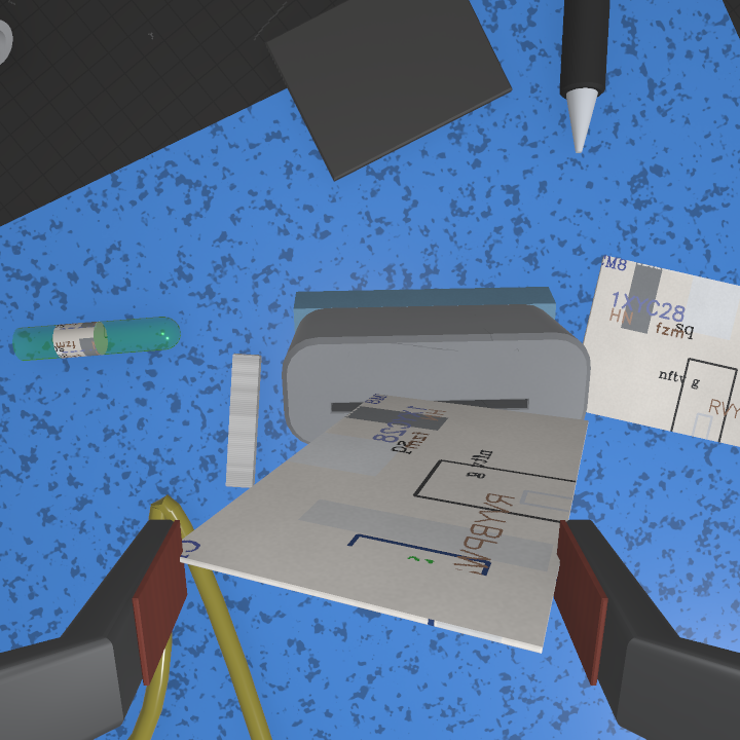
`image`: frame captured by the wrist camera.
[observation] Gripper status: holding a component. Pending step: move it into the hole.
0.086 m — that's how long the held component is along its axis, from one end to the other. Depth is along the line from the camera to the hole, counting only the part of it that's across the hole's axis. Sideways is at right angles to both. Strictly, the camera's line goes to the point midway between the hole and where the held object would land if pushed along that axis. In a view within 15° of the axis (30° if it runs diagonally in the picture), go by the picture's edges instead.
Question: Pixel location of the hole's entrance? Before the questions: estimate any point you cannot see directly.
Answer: (429, 405)
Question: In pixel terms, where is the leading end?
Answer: (475, 407)
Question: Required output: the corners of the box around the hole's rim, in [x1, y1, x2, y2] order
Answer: [330, 399, 527, 412]
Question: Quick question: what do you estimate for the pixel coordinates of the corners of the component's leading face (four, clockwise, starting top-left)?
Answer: (380, 394), (582, 419), (582, 423), (380, 397)
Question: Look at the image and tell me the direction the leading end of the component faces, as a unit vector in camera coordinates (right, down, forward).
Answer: [0.37, -0.24, 0.90]
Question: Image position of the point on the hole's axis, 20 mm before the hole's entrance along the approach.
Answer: (436, 434)
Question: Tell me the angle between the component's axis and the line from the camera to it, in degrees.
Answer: 21°
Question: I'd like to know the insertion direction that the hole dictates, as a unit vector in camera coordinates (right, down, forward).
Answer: [-0.01, -0.31, 0.95]
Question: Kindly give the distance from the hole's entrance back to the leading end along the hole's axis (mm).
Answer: 19.8 mm
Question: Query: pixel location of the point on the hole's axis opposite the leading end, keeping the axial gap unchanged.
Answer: (436, 433)
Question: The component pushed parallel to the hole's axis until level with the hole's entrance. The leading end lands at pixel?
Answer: (464, 382)
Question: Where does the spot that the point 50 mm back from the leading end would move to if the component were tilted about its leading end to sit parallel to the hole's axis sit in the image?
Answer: (521, 510)
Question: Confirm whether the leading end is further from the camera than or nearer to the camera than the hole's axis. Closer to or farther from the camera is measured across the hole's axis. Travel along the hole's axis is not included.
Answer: Nearer
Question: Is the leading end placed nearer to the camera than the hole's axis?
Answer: Yes
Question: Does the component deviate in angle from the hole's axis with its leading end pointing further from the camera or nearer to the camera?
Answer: Further
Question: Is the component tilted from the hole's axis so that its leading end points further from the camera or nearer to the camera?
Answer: Further
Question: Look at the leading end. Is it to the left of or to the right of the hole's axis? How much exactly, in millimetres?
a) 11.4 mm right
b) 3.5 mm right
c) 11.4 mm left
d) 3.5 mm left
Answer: a
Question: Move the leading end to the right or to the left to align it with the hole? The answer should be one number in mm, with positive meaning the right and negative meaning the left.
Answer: -11.4
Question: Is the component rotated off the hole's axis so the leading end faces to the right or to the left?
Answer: Right
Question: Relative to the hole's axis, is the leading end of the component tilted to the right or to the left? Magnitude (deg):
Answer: Right, 20°
